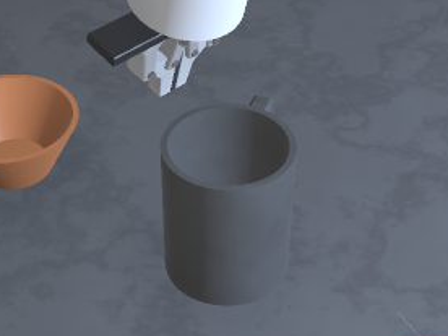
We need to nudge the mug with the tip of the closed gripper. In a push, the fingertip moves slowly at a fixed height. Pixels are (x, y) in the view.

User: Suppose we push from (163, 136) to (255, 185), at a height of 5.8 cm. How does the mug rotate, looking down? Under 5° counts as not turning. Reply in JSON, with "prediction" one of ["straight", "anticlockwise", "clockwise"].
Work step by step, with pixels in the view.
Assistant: In the view, it goes mostly right.
The center of mass is at (231, 205). Projected to the push's height, it's at (231, 175).
The push's line passes through the center of mass.
Pushing right, through the center of mass, slides it with almost no turn.
Answer: {"prediction": "straight"}
